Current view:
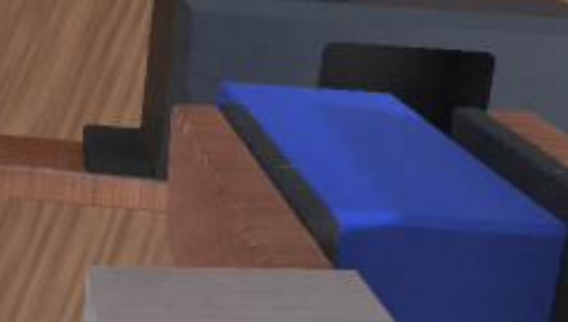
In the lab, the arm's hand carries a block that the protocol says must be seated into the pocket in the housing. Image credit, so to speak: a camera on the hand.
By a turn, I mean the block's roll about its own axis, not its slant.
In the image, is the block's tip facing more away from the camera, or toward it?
away
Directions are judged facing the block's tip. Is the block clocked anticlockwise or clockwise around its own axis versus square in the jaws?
anticlockwise
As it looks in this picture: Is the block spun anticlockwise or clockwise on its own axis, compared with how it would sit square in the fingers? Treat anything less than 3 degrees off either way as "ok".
clockwise
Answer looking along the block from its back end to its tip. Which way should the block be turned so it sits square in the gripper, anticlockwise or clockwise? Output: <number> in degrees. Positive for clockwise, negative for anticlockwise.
-4
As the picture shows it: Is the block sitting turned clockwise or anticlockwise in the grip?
clockwise
